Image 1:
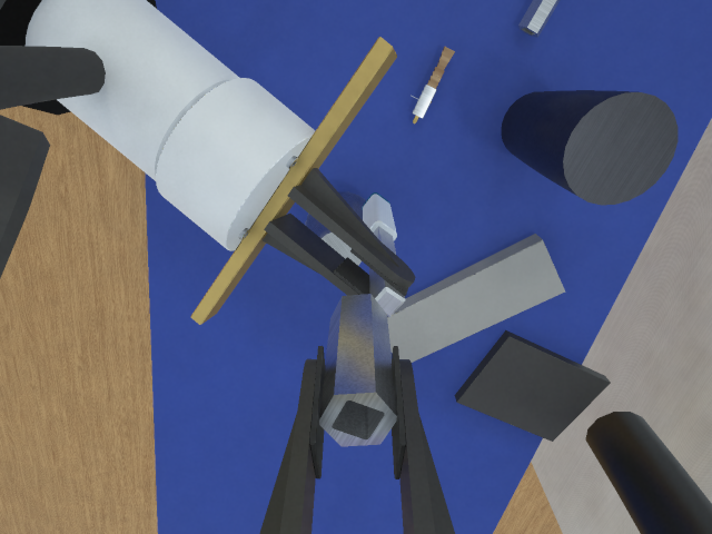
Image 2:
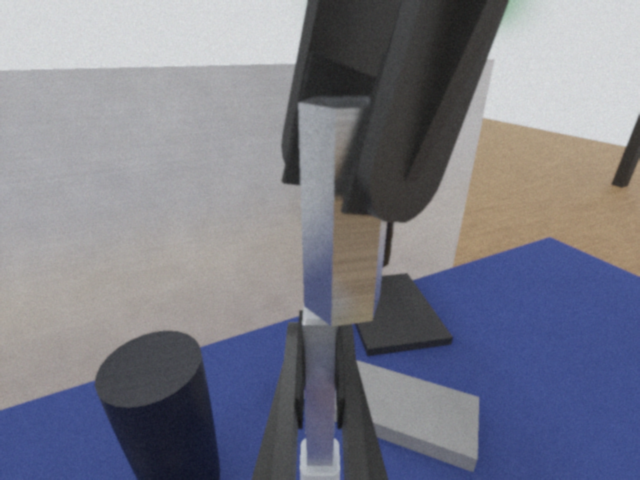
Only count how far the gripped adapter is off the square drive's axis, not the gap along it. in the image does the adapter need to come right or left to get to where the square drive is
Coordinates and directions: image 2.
left
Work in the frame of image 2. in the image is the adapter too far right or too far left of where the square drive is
too far right
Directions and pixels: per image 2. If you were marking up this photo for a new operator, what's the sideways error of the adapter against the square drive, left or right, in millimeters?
Right, 6 mm
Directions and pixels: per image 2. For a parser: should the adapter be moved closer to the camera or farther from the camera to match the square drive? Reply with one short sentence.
It should be moved farther from the camera.
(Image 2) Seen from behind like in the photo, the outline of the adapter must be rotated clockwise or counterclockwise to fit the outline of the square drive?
clockwise
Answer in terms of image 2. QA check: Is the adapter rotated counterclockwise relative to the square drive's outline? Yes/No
Yes
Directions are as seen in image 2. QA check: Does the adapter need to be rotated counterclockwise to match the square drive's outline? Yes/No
No
